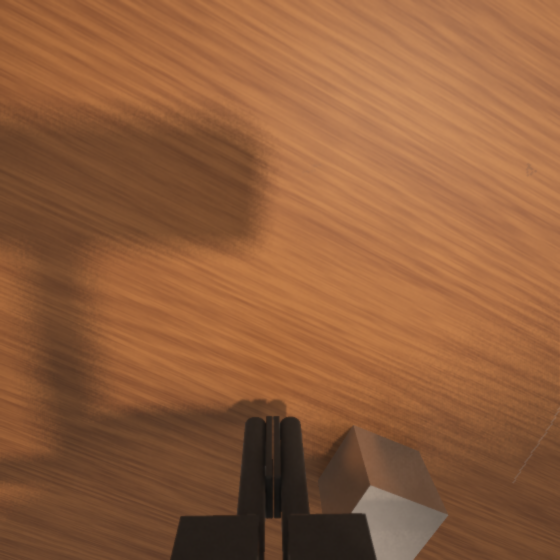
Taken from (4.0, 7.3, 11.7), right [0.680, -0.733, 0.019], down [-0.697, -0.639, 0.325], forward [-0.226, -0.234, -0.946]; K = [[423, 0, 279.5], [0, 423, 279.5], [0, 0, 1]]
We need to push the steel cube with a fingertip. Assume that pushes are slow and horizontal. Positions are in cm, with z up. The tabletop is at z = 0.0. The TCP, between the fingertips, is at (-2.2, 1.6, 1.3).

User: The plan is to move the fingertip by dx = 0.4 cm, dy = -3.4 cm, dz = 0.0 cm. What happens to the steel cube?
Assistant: It slides along with almost no turn.

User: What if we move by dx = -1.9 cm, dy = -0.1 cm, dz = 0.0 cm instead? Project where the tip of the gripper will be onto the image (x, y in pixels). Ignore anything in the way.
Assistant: (235, 474)
